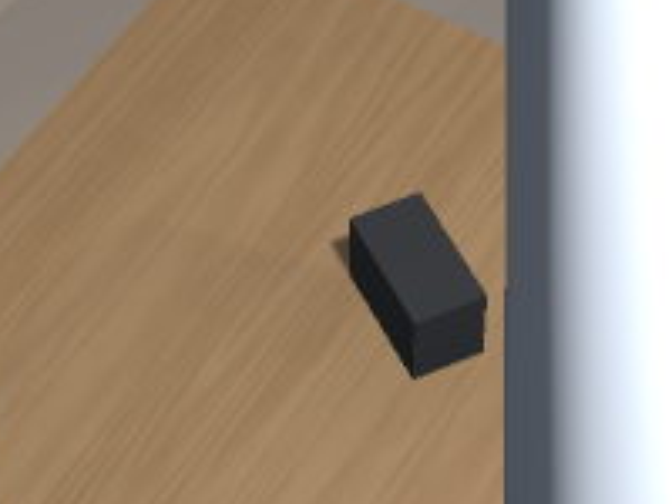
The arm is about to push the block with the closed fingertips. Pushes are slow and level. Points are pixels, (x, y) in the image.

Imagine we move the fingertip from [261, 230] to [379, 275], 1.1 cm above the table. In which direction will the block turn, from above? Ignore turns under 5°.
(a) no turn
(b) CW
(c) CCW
b
